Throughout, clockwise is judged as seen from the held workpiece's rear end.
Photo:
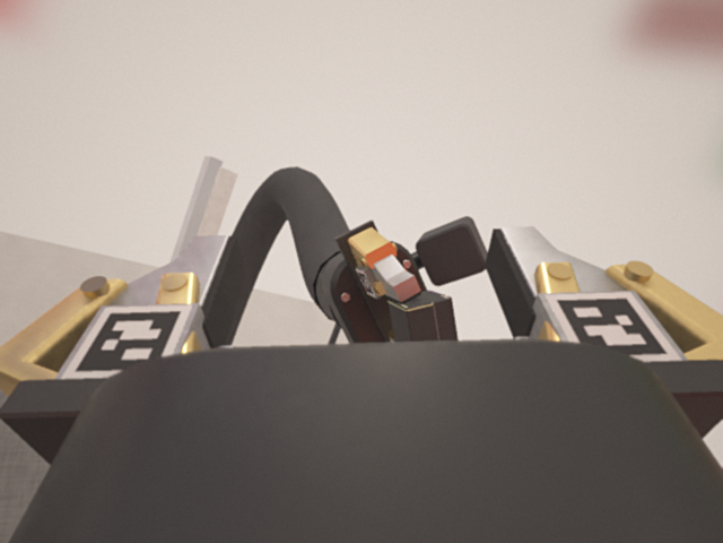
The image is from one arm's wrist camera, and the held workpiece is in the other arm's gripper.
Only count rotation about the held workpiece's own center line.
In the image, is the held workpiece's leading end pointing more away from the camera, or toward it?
toward

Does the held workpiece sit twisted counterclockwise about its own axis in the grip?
yes
